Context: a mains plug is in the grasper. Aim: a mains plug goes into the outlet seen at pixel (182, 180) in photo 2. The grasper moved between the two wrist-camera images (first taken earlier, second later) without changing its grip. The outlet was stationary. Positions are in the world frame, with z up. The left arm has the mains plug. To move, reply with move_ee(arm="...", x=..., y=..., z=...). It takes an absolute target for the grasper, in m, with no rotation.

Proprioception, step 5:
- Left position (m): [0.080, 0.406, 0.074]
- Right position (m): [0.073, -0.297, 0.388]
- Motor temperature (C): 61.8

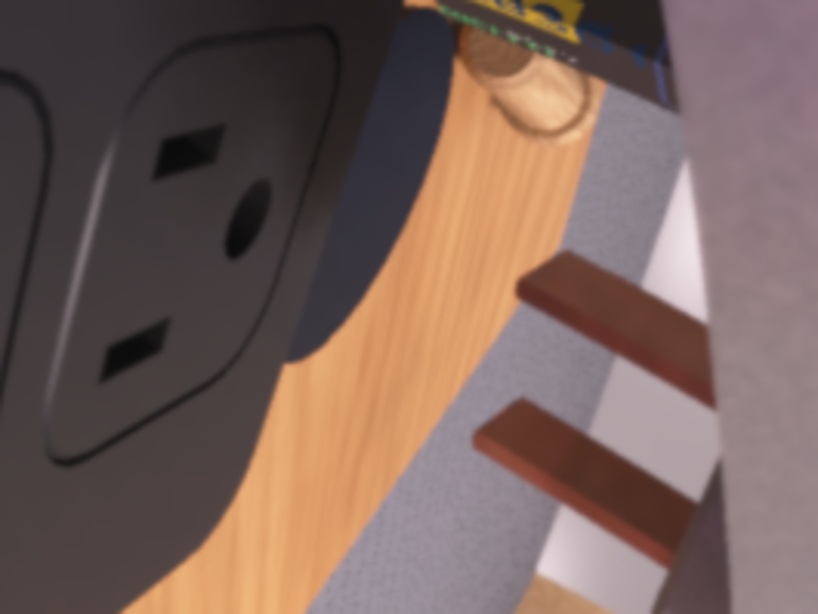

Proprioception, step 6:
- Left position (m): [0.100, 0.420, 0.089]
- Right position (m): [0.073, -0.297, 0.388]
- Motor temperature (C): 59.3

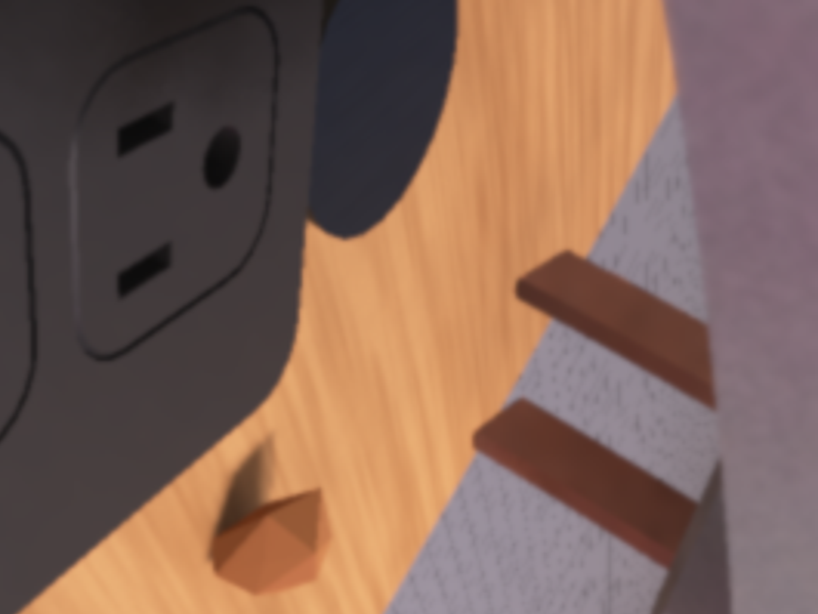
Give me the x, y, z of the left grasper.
[0.100, 0.420, 0.089]

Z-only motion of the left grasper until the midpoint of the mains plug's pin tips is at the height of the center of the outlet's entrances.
move_ee(arm="left", x=0.100, y=0.420, z=0.055)

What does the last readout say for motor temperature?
59.3 C

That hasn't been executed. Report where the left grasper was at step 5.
[0.080, 0.406, 0.074]

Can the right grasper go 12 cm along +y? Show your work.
Now at [0.073, -0.297, 0.388]
Move by [0.000, 0.120, 0.000]
x: 0.073 + 0.000 = 0.073
y: -0.297 + 0.120 = -0.177
z: 0.388 + 0.000 = 0.388
Final answer: move_ee(arm="right", x=0.073, y=-0.177, z=0.388)
